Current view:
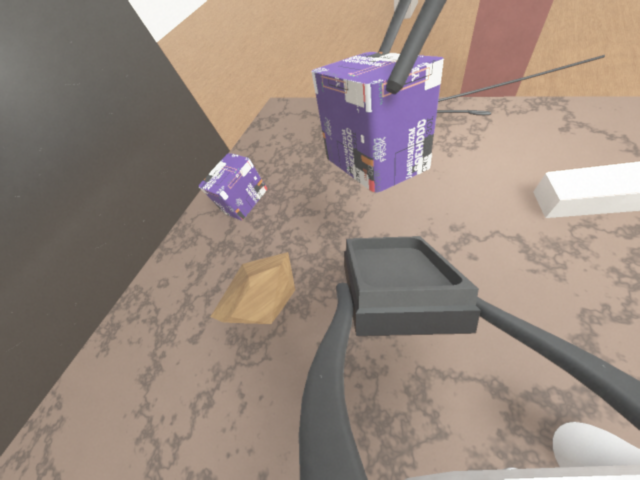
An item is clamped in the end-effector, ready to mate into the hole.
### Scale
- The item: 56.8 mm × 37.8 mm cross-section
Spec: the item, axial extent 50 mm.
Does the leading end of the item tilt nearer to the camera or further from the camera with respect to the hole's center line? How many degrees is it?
25 degrees further

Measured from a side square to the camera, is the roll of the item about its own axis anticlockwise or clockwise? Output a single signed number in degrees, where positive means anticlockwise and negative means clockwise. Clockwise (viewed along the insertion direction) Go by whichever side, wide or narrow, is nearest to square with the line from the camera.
34

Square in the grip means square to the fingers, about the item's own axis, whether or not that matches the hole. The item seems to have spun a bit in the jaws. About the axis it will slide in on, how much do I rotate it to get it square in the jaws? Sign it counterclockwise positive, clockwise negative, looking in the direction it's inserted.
-19°

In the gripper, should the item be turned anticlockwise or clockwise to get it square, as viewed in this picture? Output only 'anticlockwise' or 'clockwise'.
clockwise

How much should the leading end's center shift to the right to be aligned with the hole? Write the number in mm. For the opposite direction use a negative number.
15.5

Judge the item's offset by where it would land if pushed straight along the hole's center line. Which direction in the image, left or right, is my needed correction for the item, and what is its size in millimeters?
Right, 15.5 mm

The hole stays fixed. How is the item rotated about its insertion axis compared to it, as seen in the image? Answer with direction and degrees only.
counterclockwise 25 degrees

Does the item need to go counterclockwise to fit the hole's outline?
No

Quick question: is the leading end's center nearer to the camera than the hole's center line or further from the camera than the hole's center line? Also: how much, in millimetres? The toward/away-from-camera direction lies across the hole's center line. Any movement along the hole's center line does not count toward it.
27.5 mm further
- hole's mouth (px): [396, 257]
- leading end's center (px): [373, 161]
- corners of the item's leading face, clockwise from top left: [324, 157], [372, 137], [433, 167], [375, 194]
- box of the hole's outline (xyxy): [350, 237, 469, 287]
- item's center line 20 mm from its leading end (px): [372, 128]
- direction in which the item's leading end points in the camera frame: [0.18, 0.71, 0.68]
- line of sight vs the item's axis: 62 degrees
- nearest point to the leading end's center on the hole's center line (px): [402, 163]
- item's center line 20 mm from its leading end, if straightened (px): [374, 125]
